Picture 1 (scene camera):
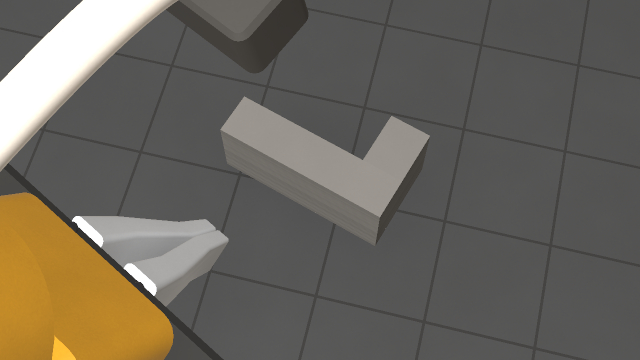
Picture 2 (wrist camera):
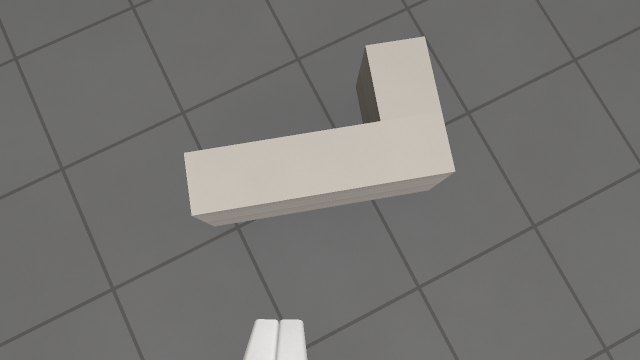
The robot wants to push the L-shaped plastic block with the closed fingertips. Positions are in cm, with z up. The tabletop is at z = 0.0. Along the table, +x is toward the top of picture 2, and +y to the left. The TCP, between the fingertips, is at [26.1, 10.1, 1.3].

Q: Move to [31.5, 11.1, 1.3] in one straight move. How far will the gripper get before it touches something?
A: About 3.4 cm
